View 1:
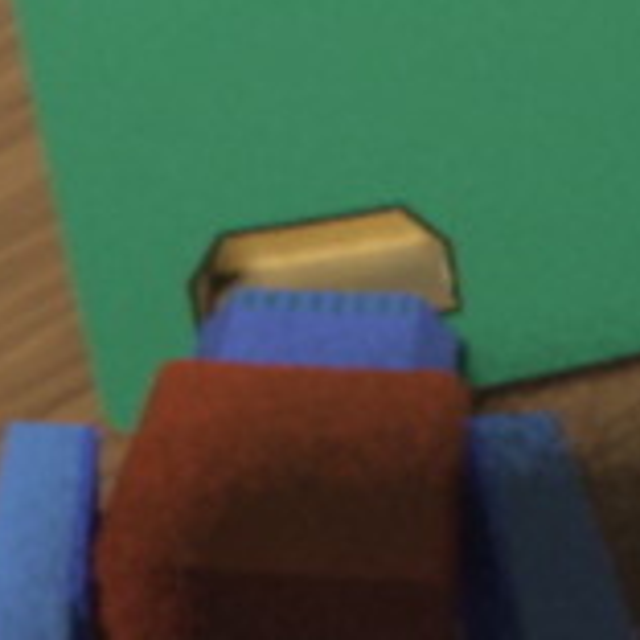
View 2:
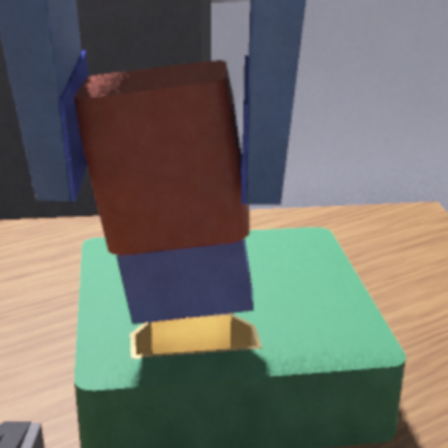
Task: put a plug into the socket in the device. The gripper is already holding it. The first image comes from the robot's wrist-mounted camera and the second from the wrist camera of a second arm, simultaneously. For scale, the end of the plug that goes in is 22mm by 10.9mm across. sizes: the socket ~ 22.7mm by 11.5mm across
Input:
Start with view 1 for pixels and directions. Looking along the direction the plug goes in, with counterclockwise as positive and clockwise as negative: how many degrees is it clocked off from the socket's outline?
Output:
-9°

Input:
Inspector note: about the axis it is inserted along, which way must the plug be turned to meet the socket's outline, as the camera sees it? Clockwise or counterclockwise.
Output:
counterclockwise

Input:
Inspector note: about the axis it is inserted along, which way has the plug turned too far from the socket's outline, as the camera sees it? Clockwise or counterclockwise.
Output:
clockwise

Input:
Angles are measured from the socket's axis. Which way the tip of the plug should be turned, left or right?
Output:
It should be turned to the left.

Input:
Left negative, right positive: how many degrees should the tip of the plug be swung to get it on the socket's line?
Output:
-9°

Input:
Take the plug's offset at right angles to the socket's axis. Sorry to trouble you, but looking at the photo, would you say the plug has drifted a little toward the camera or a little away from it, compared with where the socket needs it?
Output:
away
